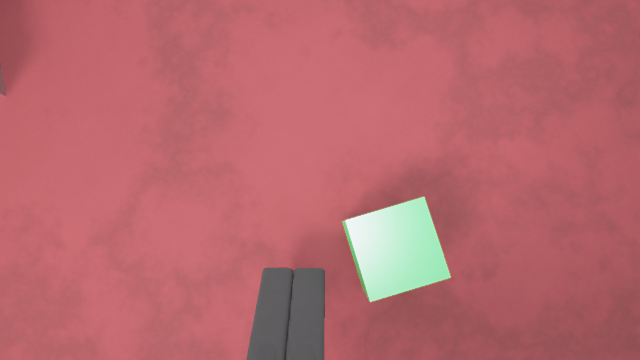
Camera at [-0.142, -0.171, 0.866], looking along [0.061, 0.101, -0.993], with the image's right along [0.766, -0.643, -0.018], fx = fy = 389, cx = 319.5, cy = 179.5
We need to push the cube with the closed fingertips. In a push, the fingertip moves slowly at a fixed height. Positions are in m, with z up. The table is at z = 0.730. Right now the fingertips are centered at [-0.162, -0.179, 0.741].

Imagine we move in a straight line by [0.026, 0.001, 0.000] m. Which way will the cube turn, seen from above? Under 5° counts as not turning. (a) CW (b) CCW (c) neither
a
